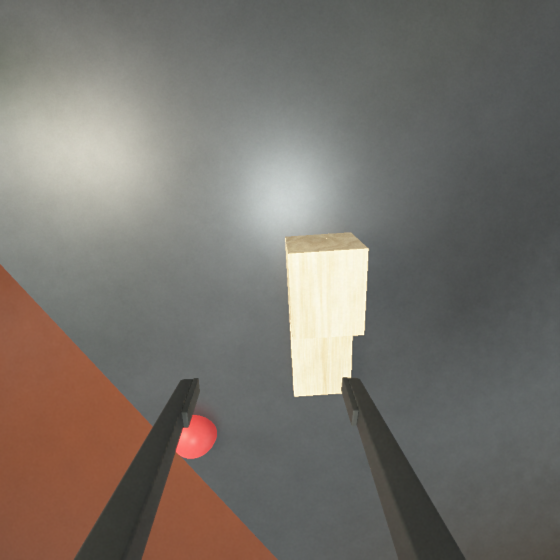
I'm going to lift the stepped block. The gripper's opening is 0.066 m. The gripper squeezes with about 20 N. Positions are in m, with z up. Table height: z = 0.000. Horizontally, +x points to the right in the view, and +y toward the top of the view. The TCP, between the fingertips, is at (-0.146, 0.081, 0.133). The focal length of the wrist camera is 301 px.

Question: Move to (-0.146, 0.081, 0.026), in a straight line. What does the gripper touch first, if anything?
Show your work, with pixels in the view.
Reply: Path of the gripper's tip: (270, 383) to (271, 290)
Height above the table: 0.133 m to 0.026 m
After 0.085 m, a finger hits the stepped block at (319, 298).
Answer: The stepped block
